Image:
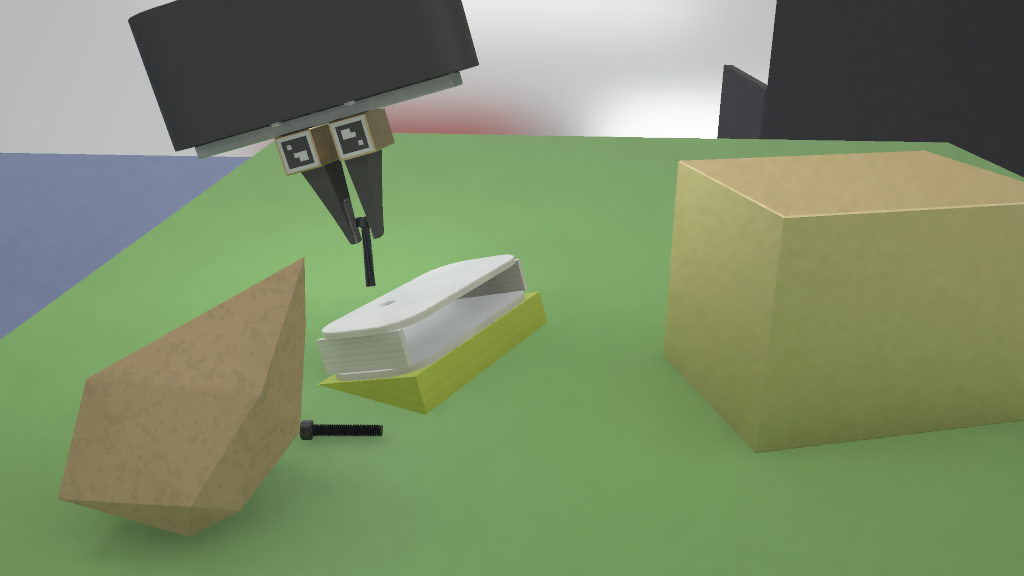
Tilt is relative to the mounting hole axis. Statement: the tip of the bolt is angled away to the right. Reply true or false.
false

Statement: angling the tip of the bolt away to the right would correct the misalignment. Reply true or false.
true

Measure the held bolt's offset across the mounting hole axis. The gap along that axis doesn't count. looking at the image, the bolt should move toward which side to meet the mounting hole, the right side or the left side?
the right side

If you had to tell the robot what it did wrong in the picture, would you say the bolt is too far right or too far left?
I'd say it's too far left.
